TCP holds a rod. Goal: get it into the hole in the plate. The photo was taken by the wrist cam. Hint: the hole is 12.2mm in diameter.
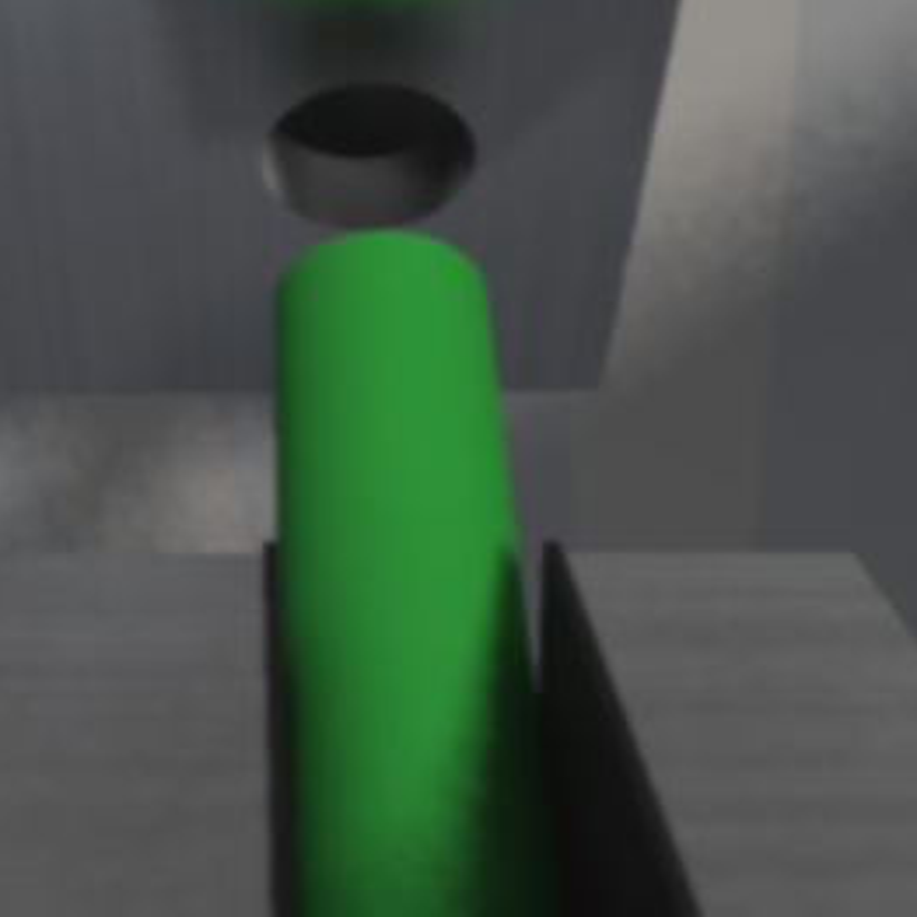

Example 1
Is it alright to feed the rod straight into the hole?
Yes. It's lined up and straight, so guide it straight in.

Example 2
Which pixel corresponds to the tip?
(378, 302)

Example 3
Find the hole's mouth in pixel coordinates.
(368, 160)

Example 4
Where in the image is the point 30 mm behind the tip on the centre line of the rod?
(418, 879)

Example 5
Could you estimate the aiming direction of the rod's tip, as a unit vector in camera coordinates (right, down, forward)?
[0.00, -0.69, 0.72]

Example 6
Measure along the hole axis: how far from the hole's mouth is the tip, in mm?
10 mm

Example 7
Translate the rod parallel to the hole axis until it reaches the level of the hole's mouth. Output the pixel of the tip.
(369, 162)

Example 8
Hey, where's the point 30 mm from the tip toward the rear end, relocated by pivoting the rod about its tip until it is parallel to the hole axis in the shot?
(418, 879)
